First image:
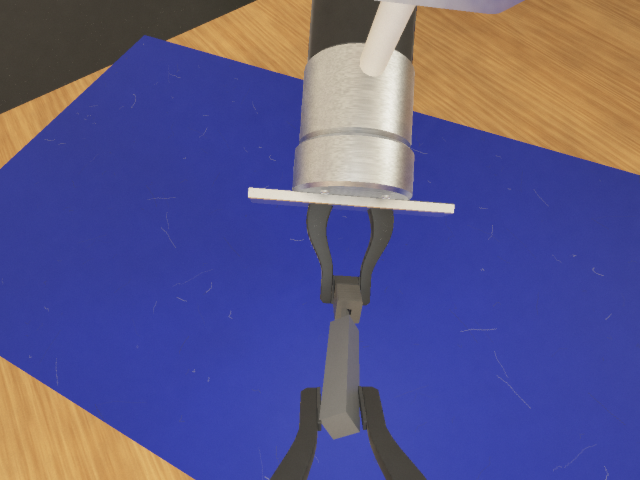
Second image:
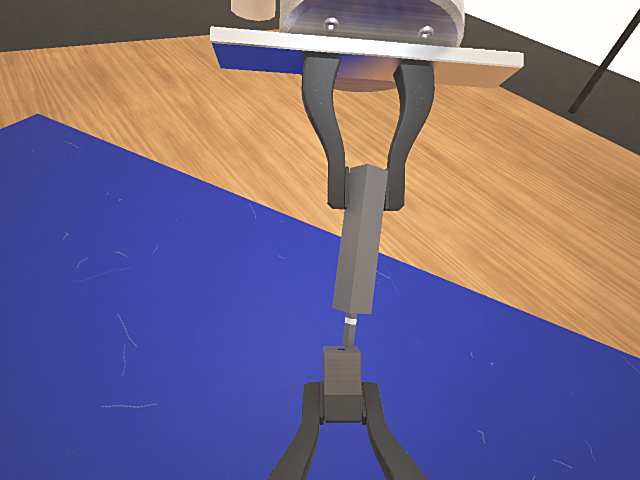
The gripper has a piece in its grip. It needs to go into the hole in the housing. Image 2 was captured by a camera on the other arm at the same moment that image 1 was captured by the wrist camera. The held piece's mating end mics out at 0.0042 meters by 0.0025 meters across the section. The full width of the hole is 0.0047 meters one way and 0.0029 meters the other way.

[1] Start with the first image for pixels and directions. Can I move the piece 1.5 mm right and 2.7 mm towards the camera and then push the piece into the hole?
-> No. That move goes the wrong way. Swing the piece's back end 6 degrees right and 6 degrees away from the camera, pivoting on its tip. Roll it 34 degrees clockwise, as seen from its back end. Move the piece 1.5 mm right and 2.7 mm away from the camera. Then slide it straight in.

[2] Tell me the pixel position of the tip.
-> (345, 310)

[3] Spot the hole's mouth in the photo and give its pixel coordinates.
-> (348, 312)

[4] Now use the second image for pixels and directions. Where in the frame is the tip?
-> (347, 346)

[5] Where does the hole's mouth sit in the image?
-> (341, 349)

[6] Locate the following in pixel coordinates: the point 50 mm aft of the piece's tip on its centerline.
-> (363, 216)

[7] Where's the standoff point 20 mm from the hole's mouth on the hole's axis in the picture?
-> (340, 296)

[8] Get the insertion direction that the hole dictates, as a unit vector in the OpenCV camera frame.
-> [0.00, 0.99, -0.15]

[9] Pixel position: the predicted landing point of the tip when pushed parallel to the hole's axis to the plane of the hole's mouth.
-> (347, 350)

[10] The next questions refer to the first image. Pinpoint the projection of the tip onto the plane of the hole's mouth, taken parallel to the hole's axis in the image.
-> (345, 308)
